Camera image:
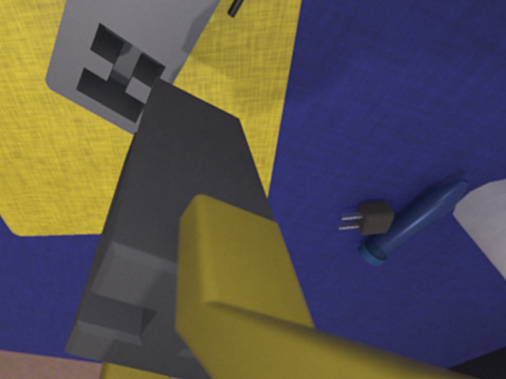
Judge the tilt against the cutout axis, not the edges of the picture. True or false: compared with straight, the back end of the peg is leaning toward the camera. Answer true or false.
true
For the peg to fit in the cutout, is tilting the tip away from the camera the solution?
No
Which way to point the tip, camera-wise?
Toward the camera.
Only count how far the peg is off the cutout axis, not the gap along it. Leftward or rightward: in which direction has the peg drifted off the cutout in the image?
Rightward
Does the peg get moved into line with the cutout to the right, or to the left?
left
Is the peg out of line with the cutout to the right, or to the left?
right
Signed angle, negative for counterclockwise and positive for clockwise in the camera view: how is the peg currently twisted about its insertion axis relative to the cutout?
-6.7°
